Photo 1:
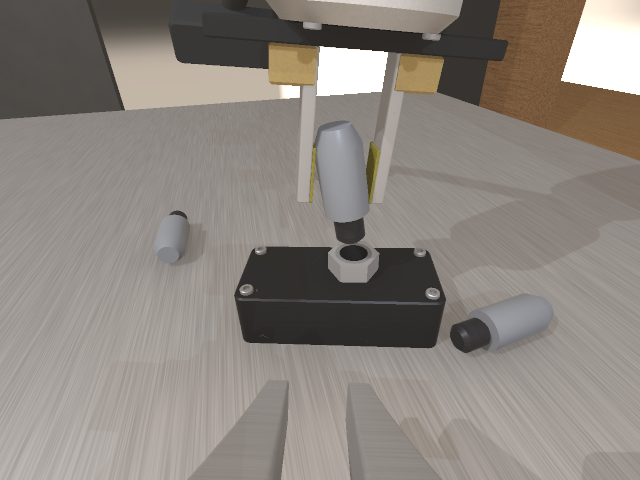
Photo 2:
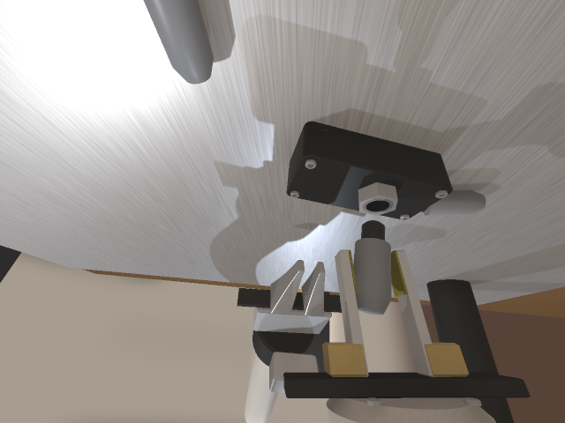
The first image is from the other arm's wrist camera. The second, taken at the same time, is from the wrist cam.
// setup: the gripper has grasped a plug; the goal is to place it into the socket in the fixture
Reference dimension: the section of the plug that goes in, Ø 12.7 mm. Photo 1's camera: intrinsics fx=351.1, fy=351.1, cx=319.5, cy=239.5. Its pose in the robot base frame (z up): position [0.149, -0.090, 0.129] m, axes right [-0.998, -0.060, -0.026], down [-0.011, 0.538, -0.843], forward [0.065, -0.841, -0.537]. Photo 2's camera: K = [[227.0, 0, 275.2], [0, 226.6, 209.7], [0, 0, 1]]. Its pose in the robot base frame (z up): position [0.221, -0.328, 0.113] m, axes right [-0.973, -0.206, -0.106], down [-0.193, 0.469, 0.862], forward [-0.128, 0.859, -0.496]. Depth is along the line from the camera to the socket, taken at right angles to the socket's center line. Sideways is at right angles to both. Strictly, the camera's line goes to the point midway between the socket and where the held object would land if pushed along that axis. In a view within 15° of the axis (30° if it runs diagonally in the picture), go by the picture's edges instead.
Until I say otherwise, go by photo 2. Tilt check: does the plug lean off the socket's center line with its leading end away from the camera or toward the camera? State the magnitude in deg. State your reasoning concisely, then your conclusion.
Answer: If it were straight, the plug would be seen about 63° from end-on
It's seen about 60° from end-on
Its tail end leans 63 - 60 = 3° toward the camera, so its leading end points away from the camera
Final answer: Away, 3°
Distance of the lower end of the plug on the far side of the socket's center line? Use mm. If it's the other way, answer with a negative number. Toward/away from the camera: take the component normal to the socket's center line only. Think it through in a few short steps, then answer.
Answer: Photo 2: leading end at (373,224), socket at (377,206)
Photo 1: leading end at (351,238), socket at (353,252)
Let g be the gap along the axis, d the offset away from photo 2's camera, and s the offset to the right in photo 2
s ≈ -3.6 mm
In photo 2 it looks 10.3 mm out along the axis: 0.86 g + 0.51 d + 0.01 s = 10.3
In photo 1 it looks 6.2 mm out along the axis: 0.82 g - 0.45 d + 0.35 s = 6.2
Solving: g = 10.5 mm, d = 2.6 mm
Final answer: 2.6
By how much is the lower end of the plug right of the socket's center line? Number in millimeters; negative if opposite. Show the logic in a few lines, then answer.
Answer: Leading end at (373,224), socket at (377,206)
Gap along the axis ≈ 10.5 mm
Pushed straight in, it lands at (371,209)
Its miss has a component of 6.4 px left
Scale that way ≈ 1.78 px/mm
Offset = 6.4 / 1.78 = 3.6 mm
Final answer: -3.6
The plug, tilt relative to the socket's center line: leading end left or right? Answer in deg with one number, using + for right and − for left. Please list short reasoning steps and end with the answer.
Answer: Leading end at (373,224)
30 mm back along its center line: (371,272)
If it were straight, that would be at (379,274)
The difference has a component of 7.6 px left
At about 2.05 px/mm, that's 7.6 / 2.05 = 3.7 mm
Its tail end leans asin(3.7 / 30) = 7° that way, so its leading end points right
Final answer: 7
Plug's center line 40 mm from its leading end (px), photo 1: (338,150)
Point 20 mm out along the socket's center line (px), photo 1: (354,214)
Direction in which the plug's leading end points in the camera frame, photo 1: [0.17, 0.83, 0.53]
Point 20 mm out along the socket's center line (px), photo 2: (381,236)
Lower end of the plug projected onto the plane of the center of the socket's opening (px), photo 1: (350,258)
